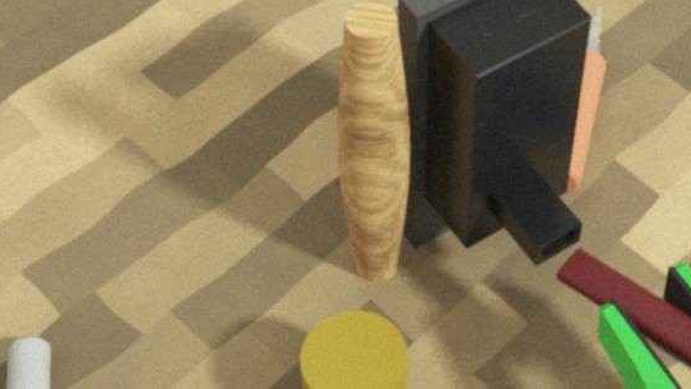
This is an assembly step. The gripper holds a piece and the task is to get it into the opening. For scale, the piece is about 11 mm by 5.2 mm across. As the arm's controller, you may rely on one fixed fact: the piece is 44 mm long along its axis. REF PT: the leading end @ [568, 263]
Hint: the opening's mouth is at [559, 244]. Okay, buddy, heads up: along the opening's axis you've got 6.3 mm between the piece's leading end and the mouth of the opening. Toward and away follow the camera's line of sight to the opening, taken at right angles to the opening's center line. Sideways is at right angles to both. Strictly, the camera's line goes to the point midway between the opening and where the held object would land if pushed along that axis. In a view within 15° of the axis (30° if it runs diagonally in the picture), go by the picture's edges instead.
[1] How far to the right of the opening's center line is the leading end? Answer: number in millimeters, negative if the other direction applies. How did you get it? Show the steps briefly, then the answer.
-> Leading end at [568, 263], opening at [559, 244]
Gap along the axis ≈ 6.3 mm
Pushed straight in, it lands at [554, 247]
Its miss has a component of 5.0 px to the left
Scale that way ≈ 3.73 px/mm
Offset = 5.0 / 3.73 = 1.3 mm
Answer: -1.3
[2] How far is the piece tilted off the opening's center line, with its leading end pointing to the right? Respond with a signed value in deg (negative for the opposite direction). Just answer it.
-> -16
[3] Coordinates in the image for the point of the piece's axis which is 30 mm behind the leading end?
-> [661, 322]
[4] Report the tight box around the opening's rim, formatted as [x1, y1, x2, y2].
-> [542, 232, 575, 257]
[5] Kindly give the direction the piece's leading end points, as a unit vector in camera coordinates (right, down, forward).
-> [-0.78, -0.44, 0.45]
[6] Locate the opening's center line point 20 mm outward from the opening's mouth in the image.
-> [604, 298]
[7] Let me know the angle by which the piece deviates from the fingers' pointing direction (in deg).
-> 20°
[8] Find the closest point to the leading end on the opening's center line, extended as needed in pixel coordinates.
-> [573, 261]
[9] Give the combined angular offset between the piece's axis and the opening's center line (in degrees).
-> 16°
